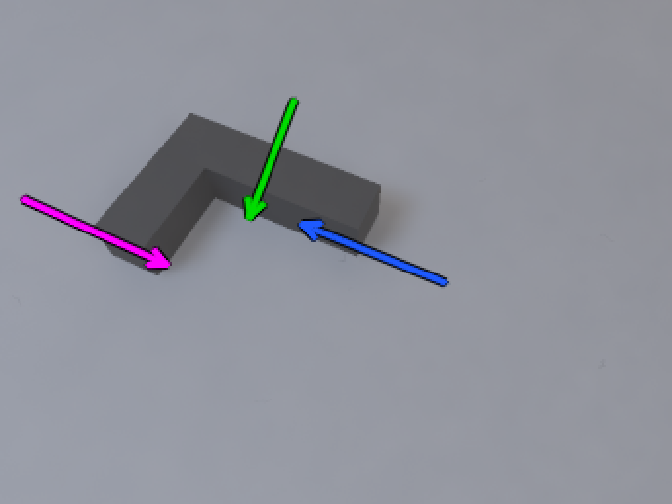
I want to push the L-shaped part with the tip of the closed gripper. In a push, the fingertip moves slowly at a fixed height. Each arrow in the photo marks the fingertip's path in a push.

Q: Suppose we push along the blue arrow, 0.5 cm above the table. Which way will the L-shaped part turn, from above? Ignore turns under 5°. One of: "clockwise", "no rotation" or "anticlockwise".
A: no rotation
